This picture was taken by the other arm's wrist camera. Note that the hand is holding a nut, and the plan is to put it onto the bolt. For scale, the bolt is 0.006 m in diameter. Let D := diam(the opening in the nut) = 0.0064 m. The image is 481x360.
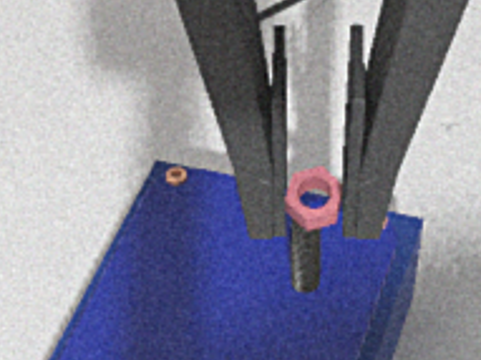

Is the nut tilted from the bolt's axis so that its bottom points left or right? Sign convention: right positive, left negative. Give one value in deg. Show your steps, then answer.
Bottom at (314, 204)
10 mm back along its center line: (313, 180)
If it were straight, that would be at (315, 164)
The difference has a component of 1.5 px left
At about 5.56 px/mm, that's 1.5 / 5.56 = 0.3 mm
Its tail end leans asin(0.3 / 10) = 2° that way, so its bottom points right
Answer: 2
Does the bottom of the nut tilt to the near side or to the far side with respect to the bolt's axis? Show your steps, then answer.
If it were straight, the nut would be seen about 45° from end-on
It's seen about 25° from end-on
Its tail end leans 45 - 25 = 20° to the near side, so its bottom points to the far side
Answer: Far side
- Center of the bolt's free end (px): (306, 218)
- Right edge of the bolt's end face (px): (322, 218)
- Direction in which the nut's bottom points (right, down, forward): [0.06, 0.22, 0.97]
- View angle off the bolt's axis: 44°
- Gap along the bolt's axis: 2.3 mm
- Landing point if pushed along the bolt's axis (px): (314, 213)
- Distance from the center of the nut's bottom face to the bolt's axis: 1.9 mm
